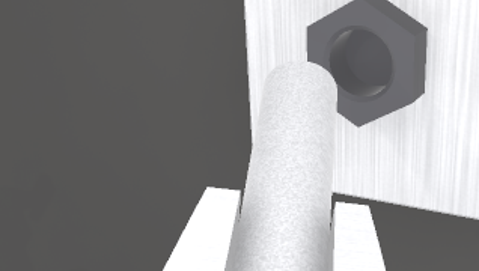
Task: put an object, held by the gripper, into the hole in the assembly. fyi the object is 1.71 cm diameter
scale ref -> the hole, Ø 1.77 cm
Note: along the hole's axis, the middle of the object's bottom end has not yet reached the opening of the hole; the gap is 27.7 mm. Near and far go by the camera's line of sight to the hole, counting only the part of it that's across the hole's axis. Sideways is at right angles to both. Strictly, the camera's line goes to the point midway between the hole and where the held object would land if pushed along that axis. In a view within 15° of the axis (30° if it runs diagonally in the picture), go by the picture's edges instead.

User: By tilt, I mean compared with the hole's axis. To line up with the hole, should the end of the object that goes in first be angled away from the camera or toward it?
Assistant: toward
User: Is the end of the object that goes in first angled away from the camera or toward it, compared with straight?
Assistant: away
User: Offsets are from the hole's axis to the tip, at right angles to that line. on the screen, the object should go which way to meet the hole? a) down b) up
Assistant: a
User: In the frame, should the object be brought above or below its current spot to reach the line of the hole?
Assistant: Below
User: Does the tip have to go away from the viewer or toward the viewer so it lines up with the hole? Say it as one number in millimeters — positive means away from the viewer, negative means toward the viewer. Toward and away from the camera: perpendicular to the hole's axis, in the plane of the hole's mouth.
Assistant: -2.0
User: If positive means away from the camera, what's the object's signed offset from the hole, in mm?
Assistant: +2.0 mm
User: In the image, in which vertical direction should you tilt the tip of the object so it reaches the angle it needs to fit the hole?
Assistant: Down
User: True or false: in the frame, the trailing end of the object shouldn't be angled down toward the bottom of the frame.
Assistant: True
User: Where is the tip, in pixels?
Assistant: (300, 91)
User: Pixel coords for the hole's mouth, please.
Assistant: (358, 64)
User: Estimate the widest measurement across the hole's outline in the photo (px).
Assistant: 69 px
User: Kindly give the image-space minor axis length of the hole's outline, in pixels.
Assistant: 61 px
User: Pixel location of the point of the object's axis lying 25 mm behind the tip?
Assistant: (291, 164)
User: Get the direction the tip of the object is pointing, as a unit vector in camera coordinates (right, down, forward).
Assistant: [0.07, -0.69, 0.72]
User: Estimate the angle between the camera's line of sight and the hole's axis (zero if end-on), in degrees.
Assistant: 27 deg
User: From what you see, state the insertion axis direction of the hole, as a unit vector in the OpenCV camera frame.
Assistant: [0.46, -0.38, 0.80]
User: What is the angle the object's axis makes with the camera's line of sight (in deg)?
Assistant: 36 deg
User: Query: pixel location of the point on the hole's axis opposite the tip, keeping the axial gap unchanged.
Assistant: (310, 94)
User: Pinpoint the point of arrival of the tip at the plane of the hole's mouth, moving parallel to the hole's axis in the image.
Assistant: (349, 62)
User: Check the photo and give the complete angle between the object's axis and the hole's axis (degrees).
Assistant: 29 deg
